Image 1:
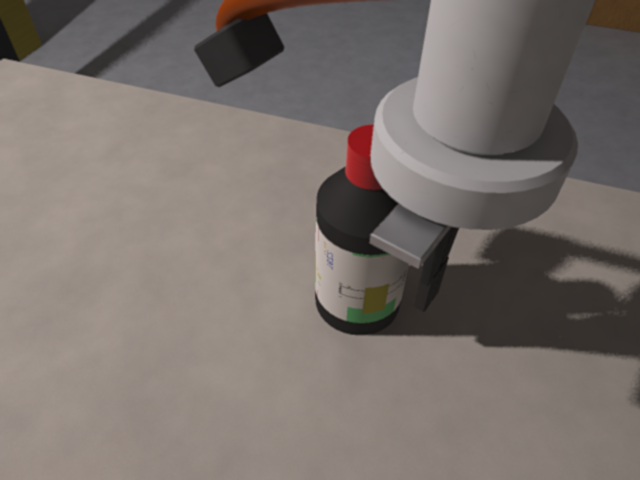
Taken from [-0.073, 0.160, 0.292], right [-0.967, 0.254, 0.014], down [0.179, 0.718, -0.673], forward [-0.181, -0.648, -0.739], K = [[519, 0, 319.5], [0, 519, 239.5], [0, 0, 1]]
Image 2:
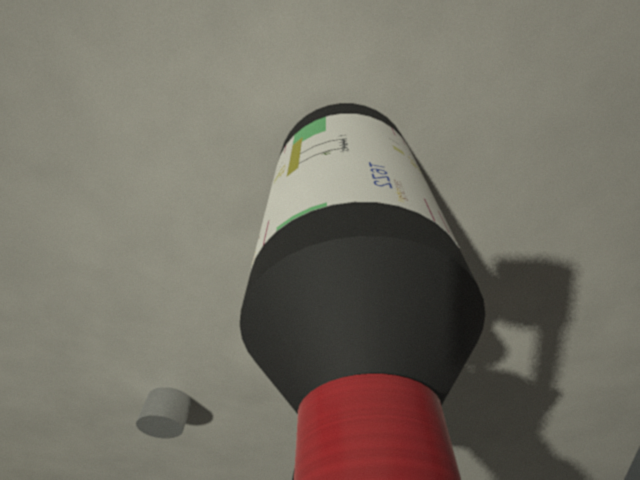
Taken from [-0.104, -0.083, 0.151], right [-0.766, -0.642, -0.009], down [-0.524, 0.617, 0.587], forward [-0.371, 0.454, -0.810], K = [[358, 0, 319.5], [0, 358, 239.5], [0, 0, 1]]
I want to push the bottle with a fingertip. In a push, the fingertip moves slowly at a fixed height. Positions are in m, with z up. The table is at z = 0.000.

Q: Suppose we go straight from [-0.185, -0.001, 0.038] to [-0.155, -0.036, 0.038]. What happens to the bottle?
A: It slides along, and stays upright.
